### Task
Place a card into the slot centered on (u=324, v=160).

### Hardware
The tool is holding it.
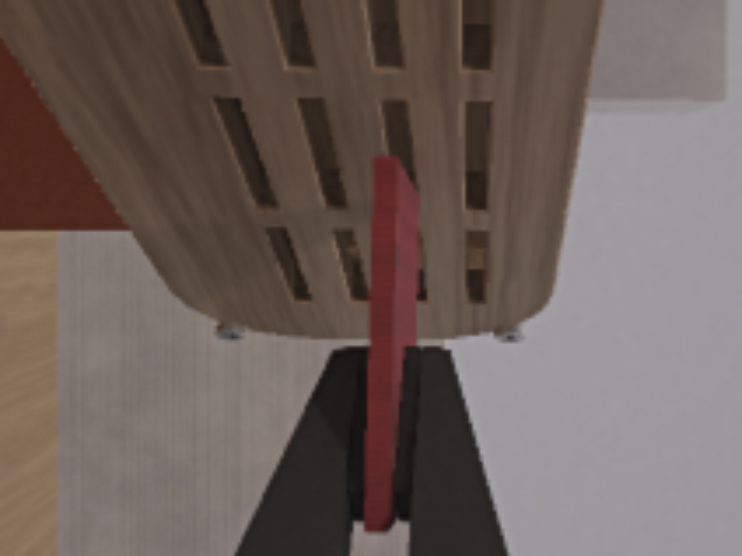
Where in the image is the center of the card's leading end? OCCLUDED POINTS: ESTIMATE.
(398,177)
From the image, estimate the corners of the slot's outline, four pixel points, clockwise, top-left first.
(295,99), (322,99), (348,210), (325,210)
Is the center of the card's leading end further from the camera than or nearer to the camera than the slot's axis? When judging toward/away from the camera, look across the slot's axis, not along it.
Nearer
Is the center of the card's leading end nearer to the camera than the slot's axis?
Yes
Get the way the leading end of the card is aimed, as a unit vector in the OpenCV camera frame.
[0.01, -0.99, 0.12]
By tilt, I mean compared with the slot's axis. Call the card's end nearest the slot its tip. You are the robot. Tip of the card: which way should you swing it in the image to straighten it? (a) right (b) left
a
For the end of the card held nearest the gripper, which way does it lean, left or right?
right
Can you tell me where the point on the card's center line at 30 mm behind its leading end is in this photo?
(391,493)
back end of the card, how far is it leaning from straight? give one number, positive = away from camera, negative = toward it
+17°
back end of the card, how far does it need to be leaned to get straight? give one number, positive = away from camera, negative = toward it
-17°
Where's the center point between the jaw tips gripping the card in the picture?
(394,361)
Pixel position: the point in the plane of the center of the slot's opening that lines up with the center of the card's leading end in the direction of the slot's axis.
(400,144)
